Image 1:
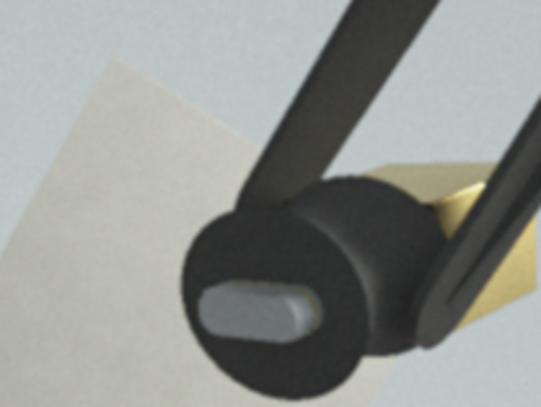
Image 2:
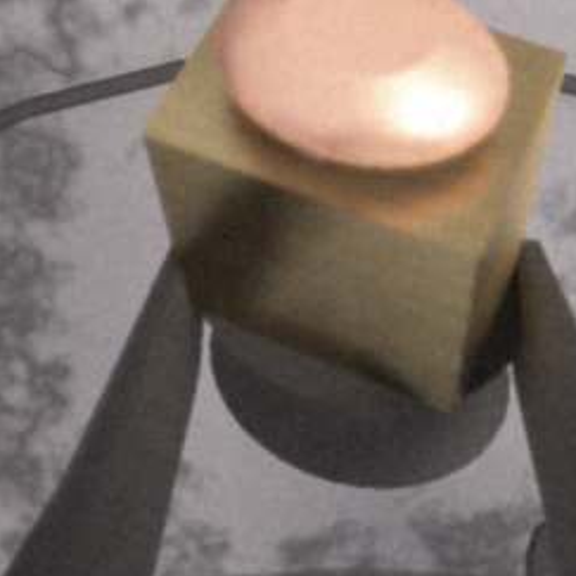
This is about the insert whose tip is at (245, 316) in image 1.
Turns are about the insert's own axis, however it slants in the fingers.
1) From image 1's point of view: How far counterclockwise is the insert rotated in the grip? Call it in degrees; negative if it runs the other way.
23.4
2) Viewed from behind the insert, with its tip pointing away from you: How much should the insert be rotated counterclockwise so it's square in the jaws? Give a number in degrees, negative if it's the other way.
23.4
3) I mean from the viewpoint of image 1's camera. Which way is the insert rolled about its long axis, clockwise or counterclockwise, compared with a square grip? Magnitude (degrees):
counterclockwise, 23.4°
